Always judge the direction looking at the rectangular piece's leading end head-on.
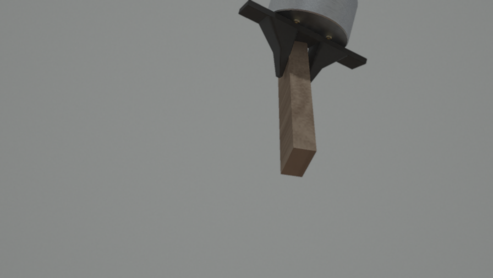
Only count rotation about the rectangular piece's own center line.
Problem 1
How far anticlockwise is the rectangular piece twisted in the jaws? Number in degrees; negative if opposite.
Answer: 16.2

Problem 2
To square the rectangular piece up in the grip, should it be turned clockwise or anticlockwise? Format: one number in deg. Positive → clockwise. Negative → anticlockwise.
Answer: 16.2
